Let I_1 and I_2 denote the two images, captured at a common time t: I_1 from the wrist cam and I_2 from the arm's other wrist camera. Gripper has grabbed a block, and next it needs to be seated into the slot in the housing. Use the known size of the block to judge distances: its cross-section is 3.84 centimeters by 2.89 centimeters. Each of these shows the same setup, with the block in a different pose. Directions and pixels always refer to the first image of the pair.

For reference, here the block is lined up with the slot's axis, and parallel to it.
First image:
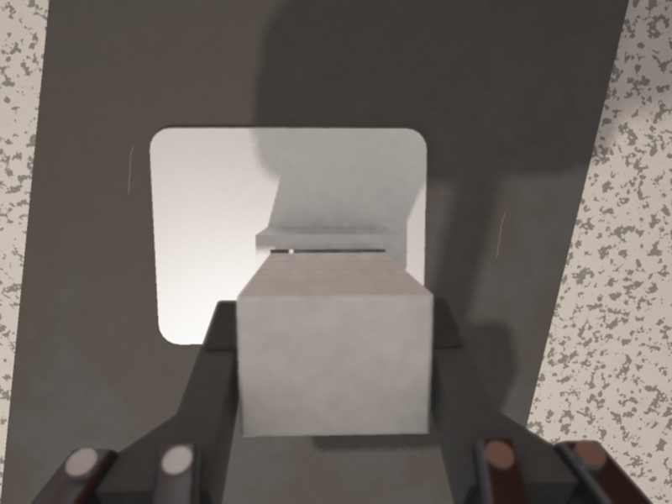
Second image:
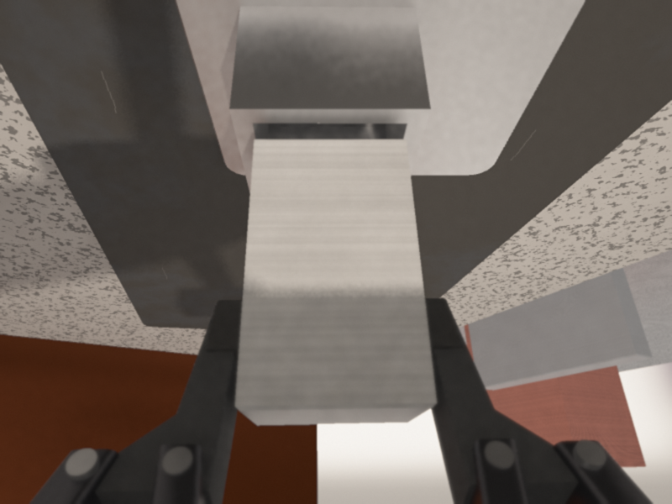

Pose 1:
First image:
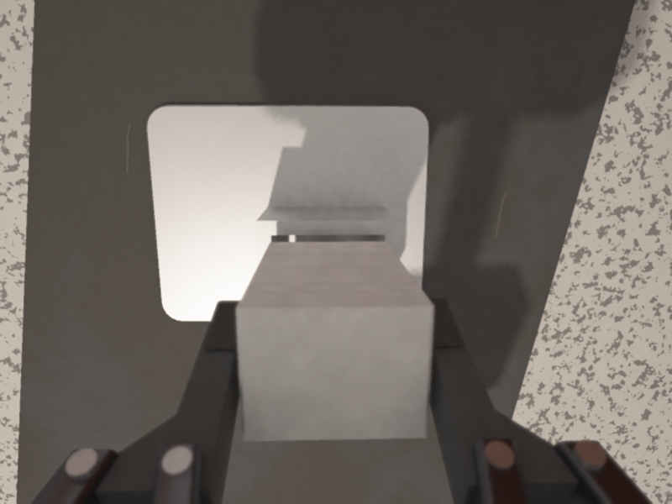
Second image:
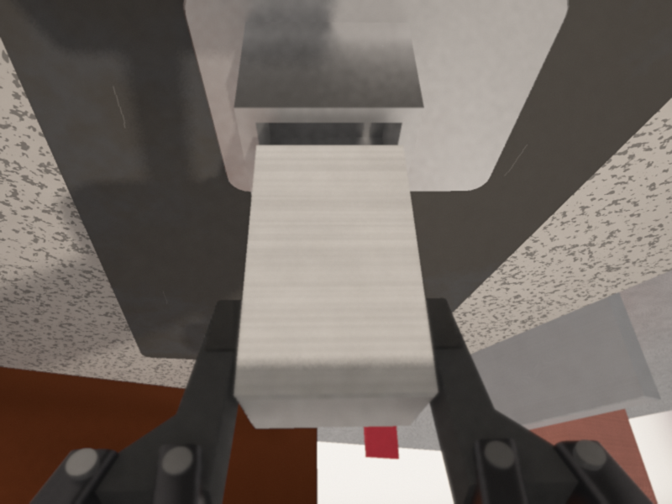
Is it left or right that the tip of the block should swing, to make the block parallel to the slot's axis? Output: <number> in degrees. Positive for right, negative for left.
0
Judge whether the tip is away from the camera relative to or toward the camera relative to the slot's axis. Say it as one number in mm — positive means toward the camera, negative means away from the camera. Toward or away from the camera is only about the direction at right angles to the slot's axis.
0
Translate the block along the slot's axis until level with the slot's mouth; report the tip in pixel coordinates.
[327, 277]

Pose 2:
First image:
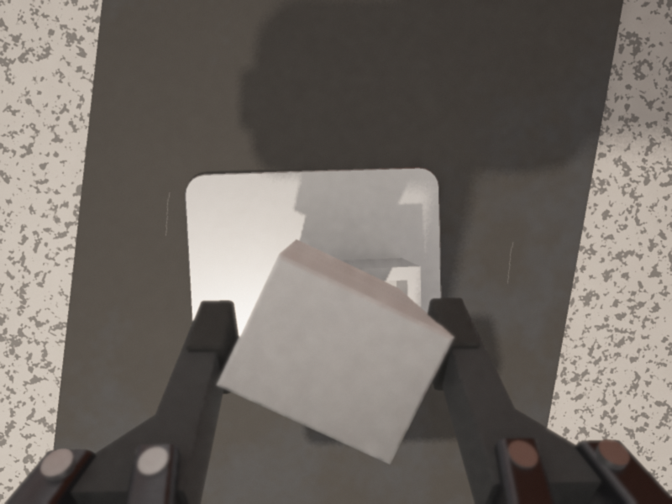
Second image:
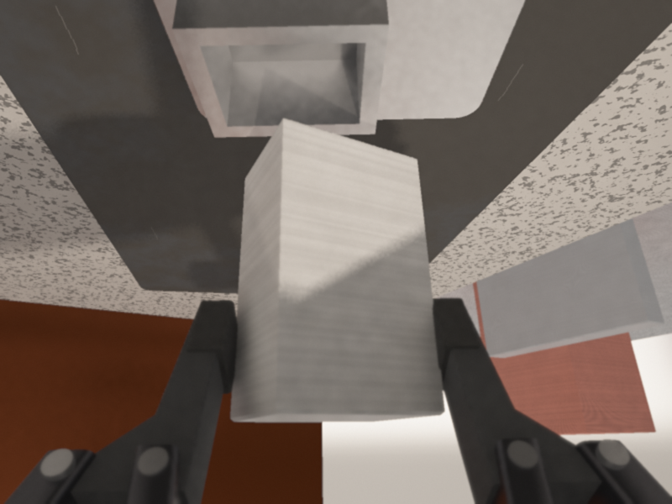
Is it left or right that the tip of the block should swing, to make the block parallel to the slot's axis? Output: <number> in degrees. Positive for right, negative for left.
0
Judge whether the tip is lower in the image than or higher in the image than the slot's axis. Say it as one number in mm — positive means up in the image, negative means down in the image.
11
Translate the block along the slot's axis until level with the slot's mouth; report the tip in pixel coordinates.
[328, 293]

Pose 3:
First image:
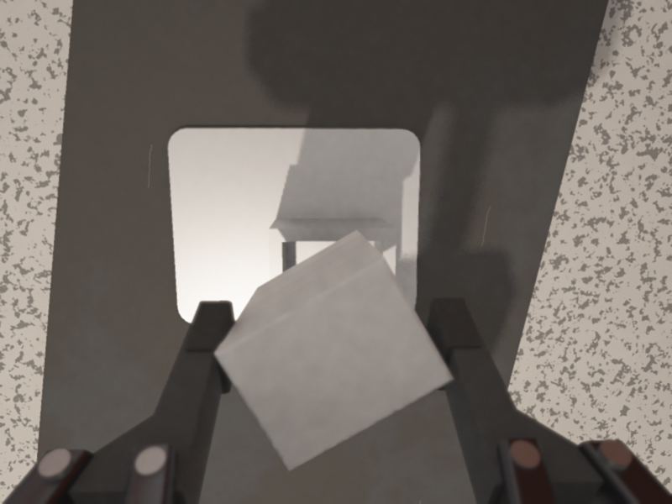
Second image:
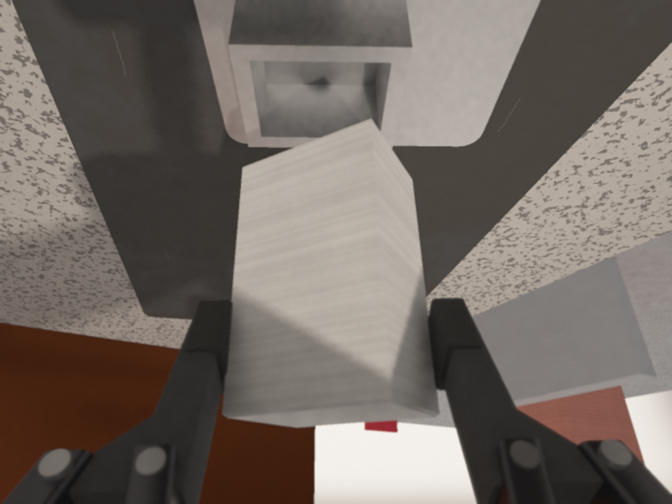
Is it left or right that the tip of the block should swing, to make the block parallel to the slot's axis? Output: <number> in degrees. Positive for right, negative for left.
-1
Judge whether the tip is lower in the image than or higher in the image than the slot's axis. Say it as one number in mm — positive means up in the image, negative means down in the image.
1
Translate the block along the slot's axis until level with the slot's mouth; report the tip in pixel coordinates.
[325, 277]

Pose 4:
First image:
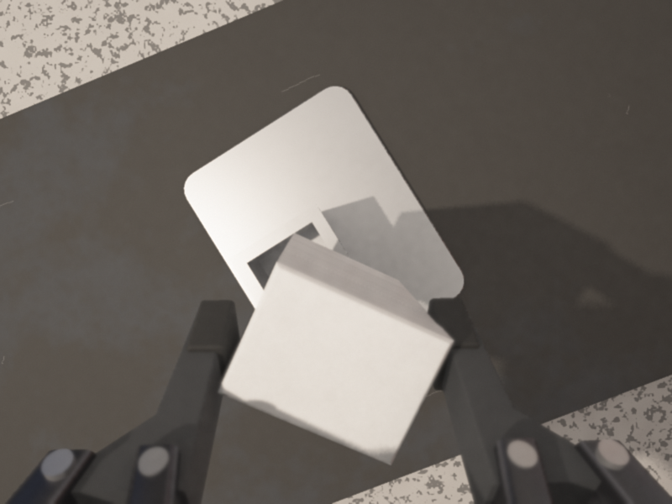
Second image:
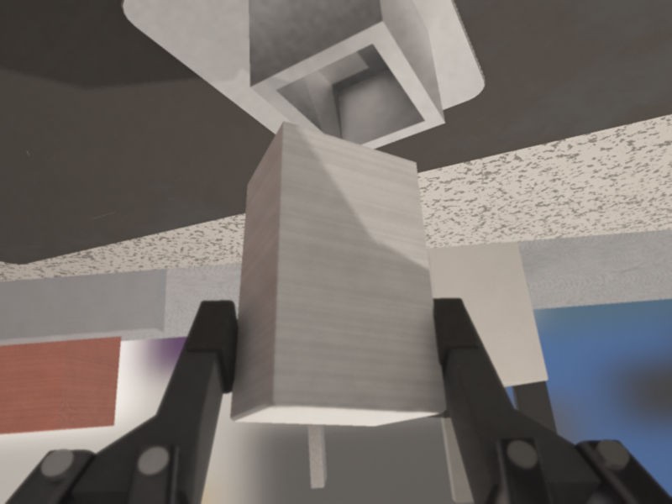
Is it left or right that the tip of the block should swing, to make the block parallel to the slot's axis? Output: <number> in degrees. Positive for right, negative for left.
3
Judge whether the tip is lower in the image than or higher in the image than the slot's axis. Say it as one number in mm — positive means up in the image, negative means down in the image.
-1
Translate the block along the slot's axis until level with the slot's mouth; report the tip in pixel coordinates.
[330, 288]
